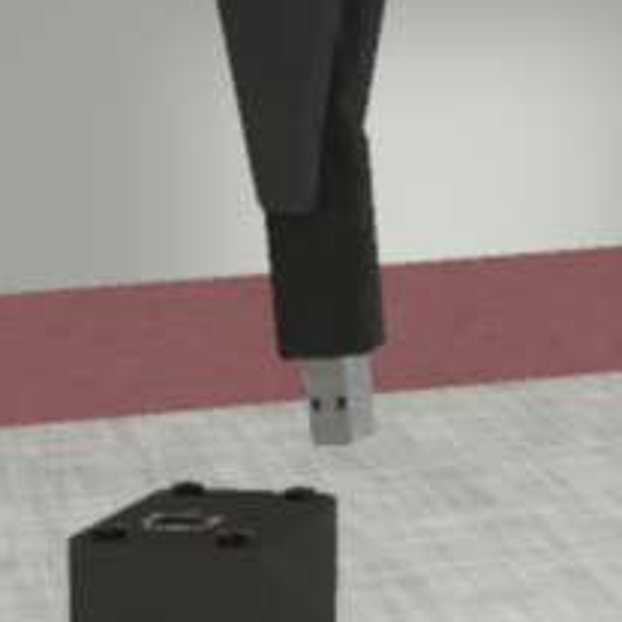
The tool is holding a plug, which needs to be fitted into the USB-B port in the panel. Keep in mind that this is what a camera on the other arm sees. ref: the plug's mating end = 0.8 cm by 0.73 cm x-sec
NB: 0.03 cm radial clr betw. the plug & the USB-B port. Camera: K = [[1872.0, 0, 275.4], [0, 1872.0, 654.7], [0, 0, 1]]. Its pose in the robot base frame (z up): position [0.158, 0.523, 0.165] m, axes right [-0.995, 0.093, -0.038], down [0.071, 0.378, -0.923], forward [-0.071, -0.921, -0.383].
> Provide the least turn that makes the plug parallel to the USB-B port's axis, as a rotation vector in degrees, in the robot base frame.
[0, -5, -1]
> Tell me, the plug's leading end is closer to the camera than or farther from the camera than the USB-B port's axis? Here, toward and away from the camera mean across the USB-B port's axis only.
closer
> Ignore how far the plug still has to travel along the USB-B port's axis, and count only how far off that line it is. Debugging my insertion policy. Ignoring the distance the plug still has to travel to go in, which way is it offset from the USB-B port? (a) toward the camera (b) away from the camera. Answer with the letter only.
a
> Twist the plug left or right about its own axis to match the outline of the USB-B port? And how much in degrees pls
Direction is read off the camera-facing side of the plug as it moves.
4° right
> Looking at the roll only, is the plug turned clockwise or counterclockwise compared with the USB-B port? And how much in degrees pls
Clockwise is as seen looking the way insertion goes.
4° clockwise
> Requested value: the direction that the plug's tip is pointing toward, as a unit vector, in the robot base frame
[-0.05, 0.12, -0.99]
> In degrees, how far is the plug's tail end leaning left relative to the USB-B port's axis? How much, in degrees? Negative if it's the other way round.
5
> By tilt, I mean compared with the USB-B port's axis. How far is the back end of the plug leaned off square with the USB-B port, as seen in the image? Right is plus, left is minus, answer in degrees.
-5°
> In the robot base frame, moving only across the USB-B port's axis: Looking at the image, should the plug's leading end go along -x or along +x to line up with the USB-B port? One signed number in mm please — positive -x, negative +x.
-22
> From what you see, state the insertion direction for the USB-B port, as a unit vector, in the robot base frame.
[0.05, 0.12, -0.99]
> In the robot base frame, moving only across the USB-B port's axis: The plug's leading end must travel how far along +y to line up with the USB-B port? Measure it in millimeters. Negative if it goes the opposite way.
-6
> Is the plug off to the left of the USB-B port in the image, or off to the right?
It's off to the right.
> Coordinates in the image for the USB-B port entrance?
(179, 522)
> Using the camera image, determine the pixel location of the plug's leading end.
(340, 440)
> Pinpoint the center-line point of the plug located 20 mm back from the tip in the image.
(327, 293)
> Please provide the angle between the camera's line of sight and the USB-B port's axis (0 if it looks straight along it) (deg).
79
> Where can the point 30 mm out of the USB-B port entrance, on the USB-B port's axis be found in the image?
(175, 307)
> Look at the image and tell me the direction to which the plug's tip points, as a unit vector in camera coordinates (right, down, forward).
[0.10, 0.96, 0.28]
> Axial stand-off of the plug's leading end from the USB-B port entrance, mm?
12 mm
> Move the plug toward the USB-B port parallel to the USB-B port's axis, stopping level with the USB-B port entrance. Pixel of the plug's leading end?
(339, 527)
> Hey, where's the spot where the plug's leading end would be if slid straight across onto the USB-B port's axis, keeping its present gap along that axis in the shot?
(177, 436)
